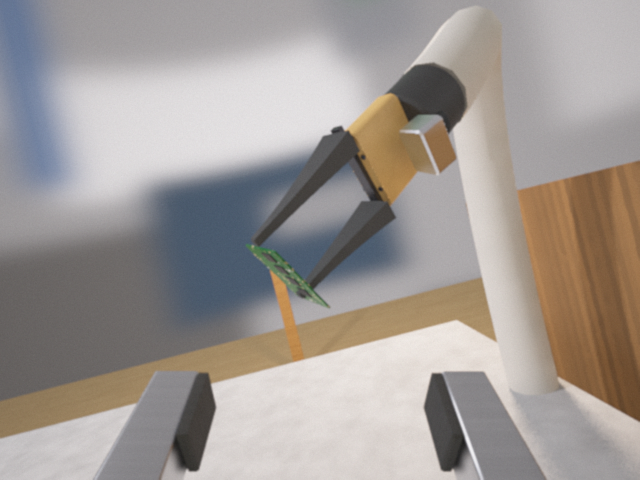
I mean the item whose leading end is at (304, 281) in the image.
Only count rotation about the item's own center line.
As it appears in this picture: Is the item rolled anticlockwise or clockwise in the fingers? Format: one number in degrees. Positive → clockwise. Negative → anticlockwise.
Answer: -5
